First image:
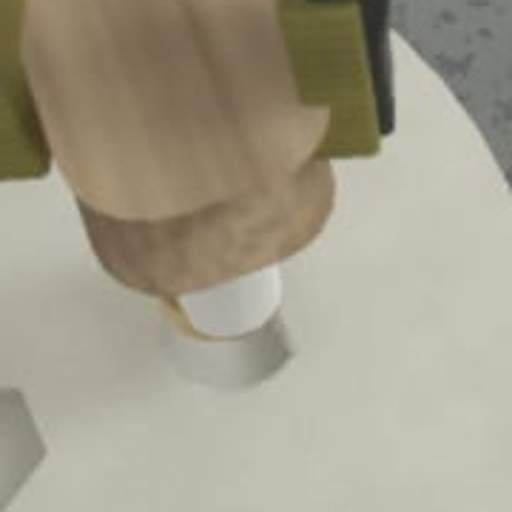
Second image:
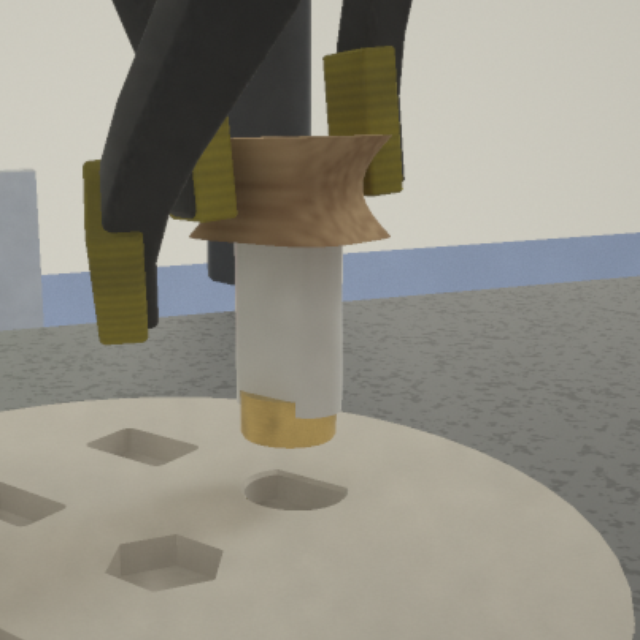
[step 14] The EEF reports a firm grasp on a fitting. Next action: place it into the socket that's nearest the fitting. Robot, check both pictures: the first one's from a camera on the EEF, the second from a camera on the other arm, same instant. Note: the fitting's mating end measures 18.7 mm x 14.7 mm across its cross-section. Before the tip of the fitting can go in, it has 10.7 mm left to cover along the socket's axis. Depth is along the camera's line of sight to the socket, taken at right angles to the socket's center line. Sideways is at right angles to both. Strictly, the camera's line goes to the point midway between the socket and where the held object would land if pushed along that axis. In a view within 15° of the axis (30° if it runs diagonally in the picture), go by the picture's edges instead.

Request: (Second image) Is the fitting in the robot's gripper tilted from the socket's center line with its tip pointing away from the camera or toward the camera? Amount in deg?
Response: toward, 2.0°
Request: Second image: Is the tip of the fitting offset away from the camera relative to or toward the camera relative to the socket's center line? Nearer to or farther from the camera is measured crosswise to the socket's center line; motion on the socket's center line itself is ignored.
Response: away
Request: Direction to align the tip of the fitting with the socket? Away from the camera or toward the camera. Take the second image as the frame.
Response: toward
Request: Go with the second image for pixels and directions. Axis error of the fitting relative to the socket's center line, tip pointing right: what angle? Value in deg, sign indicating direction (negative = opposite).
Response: 0.4
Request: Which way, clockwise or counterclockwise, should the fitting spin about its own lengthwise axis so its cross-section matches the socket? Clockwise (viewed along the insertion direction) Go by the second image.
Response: counterclockwise
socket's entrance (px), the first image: (231, 322)
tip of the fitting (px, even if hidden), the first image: (223, 280)
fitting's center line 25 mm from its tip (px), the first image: (203, 198)
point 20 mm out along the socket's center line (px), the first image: (215, 270)
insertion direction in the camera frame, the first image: [-0.07, 0.48, 0.87]
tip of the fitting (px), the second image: (288, 434)
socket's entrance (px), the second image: (293, 488)
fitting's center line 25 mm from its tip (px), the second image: (287, 309)
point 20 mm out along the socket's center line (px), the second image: (294, 391)
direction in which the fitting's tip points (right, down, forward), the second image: [0.02, 0.98, 0.19]
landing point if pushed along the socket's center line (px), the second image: (288, 484)
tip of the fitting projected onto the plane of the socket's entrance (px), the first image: (231, 308)
